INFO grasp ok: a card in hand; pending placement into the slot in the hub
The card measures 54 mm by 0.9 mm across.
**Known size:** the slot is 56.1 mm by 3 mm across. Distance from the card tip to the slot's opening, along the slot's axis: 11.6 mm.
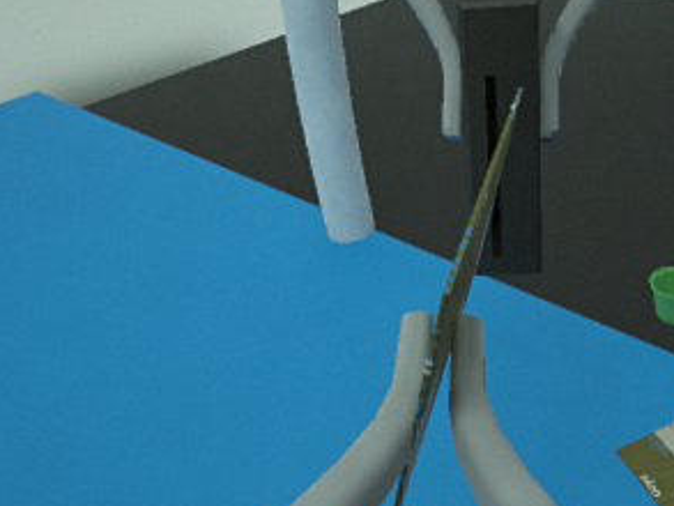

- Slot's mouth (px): [494, 172]
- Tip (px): [497, 182]
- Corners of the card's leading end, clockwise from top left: [518, 91], [521, 92], [478, 261], [475, 260]
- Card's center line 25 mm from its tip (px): [481, 230]
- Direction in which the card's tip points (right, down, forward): [0.23, -0.43, 0.88]
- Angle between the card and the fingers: 10°
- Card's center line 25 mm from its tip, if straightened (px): [500, 229]
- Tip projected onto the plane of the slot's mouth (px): [495, 164]

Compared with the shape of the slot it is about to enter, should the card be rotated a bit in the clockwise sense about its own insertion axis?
No

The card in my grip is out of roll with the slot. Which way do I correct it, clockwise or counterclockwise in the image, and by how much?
Counterclockwise, by 15°.

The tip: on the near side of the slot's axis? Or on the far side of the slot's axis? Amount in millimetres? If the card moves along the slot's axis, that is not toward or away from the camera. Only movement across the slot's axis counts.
2.4 mm to the near side

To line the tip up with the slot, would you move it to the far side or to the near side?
Far side

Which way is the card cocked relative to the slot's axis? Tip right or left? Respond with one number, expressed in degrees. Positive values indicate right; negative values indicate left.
10

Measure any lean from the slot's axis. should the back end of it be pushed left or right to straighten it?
right

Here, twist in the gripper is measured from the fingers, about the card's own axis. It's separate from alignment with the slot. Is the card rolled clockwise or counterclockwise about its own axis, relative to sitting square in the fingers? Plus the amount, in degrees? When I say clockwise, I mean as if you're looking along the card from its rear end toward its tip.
8° clockwise
